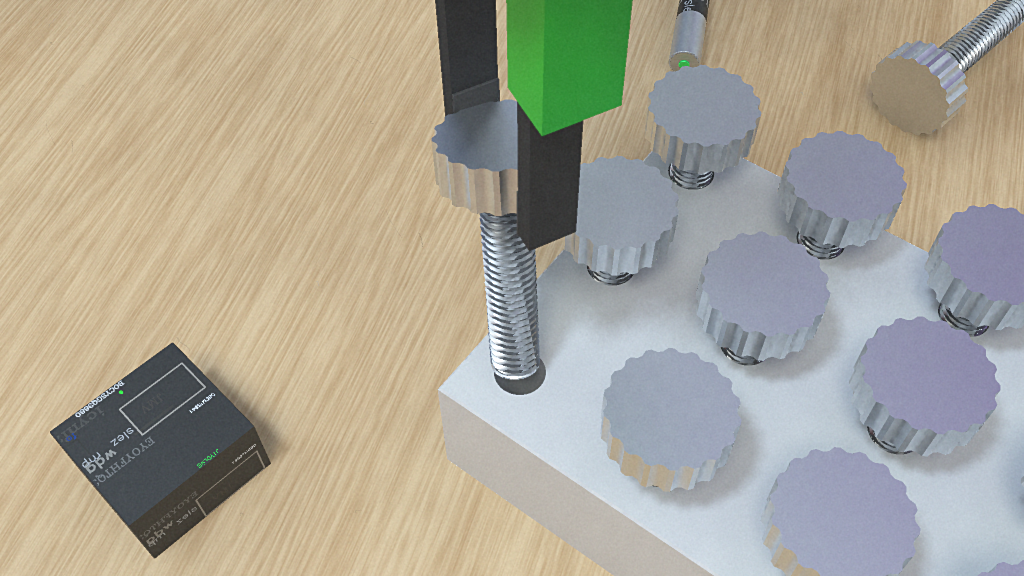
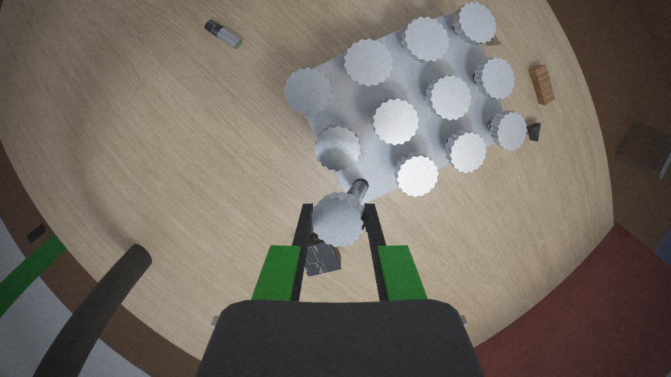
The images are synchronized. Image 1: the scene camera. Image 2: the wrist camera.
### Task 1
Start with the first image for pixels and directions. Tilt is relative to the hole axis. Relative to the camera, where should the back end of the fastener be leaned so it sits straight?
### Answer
Toward the camera
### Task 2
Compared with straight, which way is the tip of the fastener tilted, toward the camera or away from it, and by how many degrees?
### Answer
Toward the camera, 17°
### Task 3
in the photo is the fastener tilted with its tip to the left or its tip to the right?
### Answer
right
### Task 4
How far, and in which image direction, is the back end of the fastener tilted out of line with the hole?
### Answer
2° to the left
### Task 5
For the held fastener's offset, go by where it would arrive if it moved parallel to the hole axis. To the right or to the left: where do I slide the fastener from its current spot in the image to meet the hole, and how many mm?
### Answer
To the right, 1.4 mm
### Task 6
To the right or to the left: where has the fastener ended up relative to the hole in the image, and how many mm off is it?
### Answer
To the left, 1.4 mm
